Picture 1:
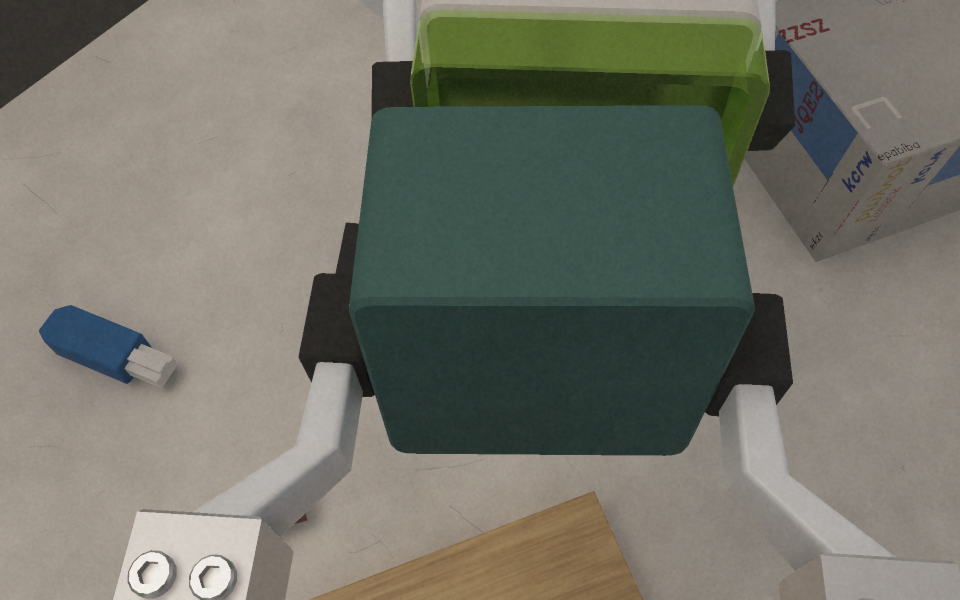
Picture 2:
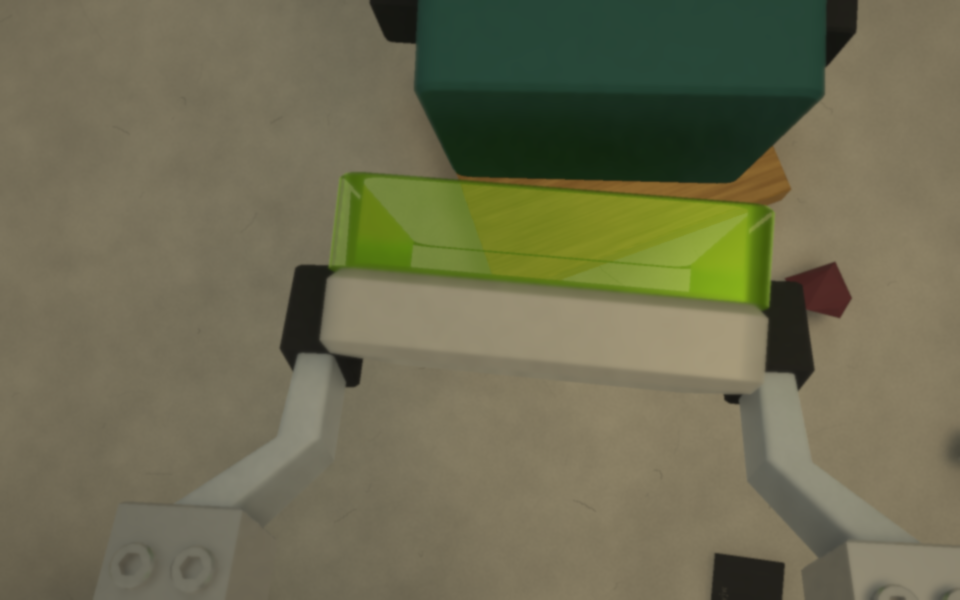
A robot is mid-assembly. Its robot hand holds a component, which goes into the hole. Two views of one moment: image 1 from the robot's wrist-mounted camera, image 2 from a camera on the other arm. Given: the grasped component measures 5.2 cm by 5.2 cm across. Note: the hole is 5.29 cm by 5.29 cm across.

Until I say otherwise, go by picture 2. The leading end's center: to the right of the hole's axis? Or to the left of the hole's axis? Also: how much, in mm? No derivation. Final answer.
Right, 6.9 mm

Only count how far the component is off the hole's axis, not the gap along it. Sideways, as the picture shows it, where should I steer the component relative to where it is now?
Further left

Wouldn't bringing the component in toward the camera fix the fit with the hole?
No

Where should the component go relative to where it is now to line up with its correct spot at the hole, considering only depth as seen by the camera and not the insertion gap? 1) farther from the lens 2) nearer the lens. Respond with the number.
1
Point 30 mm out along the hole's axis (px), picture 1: (573, 324)
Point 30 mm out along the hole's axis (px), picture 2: (567, 53)
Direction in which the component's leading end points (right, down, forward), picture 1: [0.02, -0.85, 0.53]

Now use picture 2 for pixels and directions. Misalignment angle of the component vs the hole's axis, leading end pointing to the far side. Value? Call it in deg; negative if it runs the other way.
+2

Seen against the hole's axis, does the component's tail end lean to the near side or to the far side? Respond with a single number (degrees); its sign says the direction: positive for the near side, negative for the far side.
+2
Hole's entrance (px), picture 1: (576, 183)
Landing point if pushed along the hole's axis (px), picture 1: (541, 156)
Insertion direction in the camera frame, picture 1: [0.07, -0.87, 0.50]
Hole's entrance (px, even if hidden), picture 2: (551, 229)
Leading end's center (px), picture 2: (602, 145)
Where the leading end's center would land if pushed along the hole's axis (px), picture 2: (595, 223)

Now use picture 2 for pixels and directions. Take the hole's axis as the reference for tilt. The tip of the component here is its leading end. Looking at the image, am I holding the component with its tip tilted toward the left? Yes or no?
No

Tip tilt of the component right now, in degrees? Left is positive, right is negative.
-3°
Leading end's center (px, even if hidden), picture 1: (539, 211)

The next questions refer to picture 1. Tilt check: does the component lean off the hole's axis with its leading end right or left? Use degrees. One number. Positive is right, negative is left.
-3

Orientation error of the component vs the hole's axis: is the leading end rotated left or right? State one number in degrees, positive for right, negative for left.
-3

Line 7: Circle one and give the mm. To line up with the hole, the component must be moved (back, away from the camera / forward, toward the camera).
Back, away from the camera, 8.0 mm

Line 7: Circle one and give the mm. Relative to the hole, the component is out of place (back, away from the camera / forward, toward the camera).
Forward, toward the camera, 8.0 mm
